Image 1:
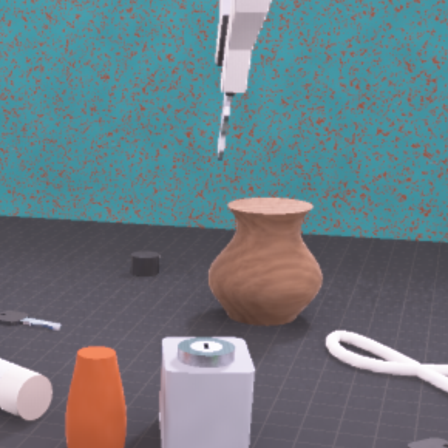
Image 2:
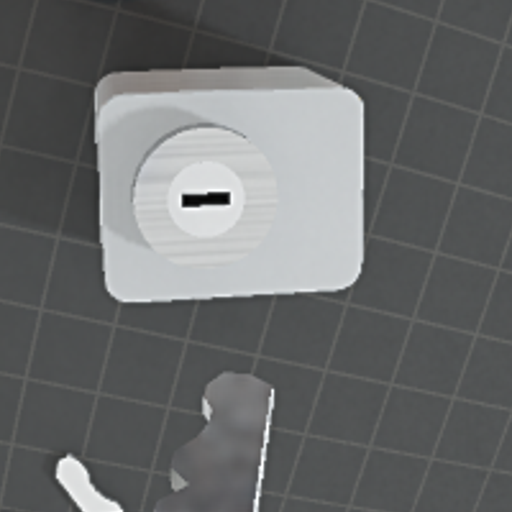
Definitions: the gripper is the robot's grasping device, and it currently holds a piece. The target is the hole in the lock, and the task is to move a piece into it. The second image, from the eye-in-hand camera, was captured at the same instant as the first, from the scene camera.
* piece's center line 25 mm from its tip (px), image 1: (227, 102)
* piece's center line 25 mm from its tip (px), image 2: (208, 500)
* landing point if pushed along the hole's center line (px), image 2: (169, 205)
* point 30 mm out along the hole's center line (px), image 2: (227, 239)
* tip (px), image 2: (235, 381)

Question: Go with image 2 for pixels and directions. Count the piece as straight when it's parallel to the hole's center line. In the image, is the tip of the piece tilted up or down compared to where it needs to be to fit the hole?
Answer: up
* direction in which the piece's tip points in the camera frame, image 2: [0.03, -0.40, 0.92]
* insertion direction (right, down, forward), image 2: [-0.21, -0.35, 0.91]
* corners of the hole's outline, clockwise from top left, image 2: (181, 193), (230, 191), (230, 205), (182, 207)
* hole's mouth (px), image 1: (206, 346)
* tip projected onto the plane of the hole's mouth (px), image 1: (209, 351)
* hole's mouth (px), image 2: (206, 199)
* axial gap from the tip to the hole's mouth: 88.1 mm
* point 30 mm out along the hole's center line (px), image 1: (209, 285)

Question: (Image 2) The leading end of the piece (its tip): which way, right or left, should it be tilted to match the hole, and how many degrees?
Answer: Left, 14°

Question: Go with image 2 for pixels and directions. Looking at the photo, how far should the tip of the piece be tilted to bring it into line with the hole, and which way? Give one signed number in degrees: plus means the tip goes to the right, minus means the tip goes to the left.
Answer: -14°
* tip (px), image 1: (219, 159)

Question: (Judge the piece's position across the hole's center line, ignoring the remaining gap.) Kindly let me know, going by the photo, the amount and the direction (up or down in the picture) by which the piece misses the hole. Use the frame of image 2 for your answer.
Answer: Down, 0.8 mm

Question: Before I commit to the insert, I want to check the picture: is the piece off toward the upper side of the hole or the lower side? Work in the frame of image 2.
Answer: It's off toward the lower side in the picture.
